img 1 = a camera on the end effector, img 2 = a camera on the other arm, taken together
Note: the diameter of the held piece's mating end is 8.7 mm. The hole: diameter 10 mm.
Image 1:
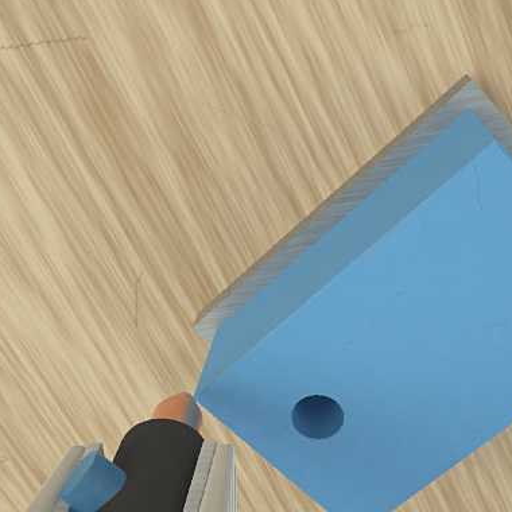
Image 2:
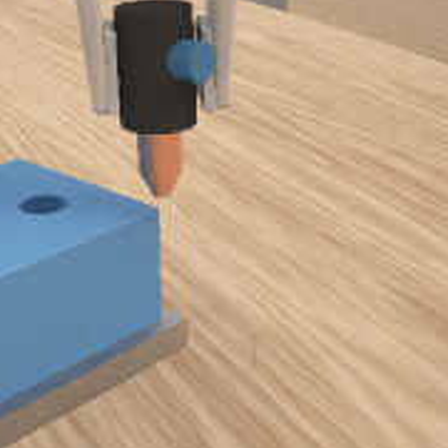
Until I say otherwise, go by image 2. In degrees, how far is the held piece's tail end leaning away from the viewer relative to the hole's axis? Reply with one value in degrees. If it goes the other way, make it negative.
0.4
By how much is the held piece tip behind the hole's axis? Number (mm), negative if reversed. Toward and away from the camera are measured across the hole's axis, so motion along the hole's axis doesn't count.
-7.5
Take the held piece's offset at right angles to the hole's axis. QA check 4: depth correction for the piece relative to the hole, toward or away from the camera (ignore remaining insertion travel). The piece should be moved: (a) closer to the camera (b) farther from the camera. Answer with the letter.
b
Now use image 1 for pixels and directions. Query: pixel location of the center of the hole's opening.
[317, 418]
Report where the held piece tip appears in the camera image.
[184, 399]
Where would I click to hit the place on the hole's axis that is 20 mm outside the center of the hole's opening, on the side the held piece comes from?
[313, 496]
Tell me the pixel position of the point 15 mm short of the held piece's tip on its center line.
[164, 457]
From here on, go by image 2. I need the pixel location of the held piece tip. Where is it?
[161, 194]
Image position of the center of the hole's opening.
[43, 203]
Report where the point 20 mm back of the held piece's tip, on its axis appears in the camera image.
[157, 96]
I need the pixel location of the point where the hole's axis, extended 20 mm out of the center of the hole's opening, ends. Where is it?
[36, 111]
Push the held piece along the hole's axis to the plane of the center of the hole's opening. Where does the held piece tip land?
[162, 212]
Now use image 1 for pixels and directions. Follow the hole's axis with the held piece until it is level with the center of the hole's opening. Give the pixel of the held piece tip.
[188, 387]
